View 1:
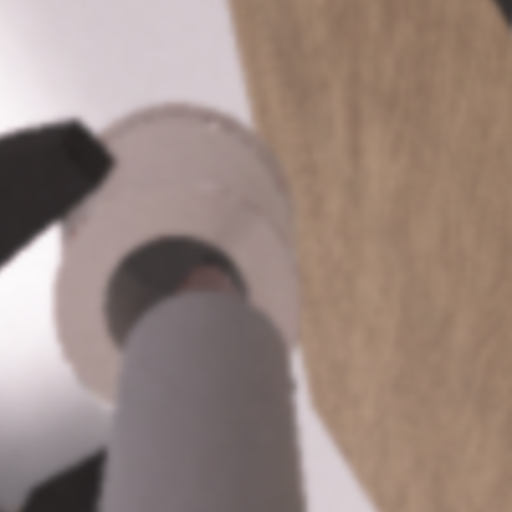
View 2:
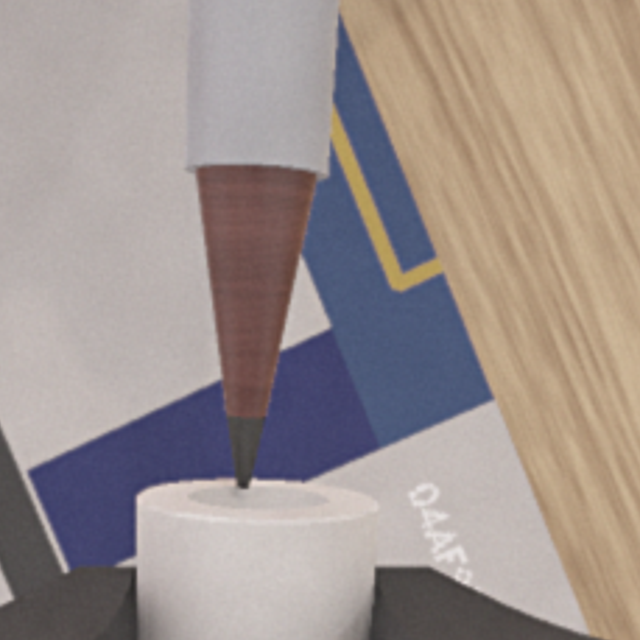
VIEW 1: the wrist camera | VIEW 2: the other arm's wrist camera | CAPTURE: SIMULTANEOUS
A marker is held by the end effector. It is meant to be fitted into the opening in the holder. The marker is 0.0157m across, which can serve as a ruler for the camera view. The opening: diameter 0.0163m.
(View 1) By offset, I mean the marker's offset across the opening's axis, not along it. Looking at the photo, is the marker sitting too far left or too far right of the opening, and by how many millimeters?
Too far right, 3.5 mm
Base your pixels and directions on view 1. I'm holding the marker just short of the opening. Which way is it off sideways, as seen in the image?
Right.
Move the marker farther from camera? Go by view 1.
Yes
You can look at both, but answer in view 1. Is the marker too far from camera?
No
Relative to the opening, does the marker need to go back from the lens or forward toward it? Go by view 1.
Back from the lens, 5.0 mm.
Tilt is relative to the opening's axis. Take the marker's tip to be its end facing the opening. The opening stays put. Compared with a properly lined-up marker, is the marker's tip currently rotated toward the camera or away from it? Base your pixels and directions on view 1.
The tip is rotated 2.1° toward the camera.
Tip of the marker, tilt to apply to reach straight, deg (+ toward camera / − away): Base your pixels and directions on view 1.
-2.1°
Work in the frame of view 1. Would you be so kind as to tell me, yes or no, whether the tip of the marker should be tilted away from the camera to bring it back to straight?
Yes
